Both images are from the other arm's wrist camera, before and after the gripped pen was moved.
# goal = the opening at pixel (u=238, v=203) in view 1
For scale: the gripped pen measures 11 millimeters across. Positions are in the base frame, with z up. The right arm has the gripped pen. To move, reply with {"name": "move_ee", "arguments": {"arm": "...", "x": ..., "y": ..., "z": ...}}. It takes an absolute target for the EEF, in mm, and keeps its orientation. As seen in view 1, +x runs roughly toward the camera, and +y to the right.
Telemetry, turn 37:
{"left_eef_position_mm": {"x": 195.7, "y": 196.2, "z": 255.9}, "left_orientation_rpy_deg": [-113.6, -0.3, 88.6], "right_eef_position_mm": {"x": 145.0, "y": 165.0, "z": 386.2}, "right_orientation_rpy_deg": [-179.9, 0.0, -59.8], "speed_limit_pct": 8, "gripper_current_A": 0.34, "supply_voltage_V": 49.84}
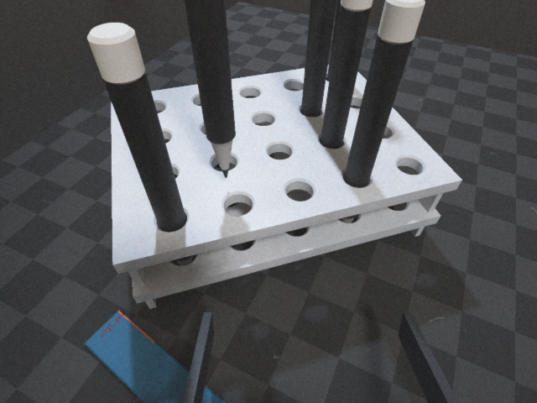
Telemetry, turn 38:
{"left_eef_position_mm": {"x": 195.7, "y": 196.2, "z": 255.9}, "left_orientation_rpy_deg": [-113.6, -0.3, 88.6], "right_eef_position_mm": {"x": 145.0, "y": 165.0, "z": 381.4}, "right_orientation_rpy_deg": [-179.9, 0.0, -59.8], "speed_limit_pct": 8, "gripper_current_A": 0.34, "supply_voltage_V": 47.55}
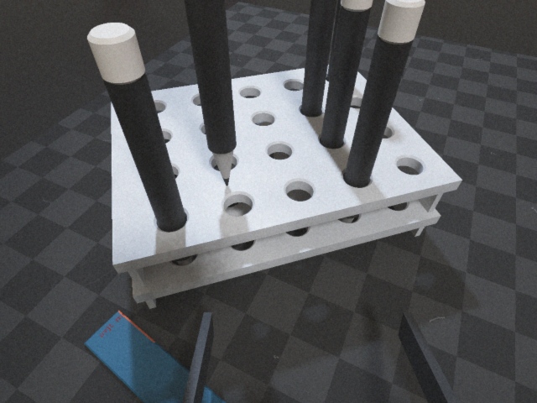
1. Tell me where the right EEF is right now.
{"x": 145.0, "y": 165.0, "z": 381.4}
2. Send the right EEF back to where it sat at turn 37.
{"name": "move_ee", "arguments": {"arm": "right", "x": 145.0, "y": 165.0, "z": 386.2}}
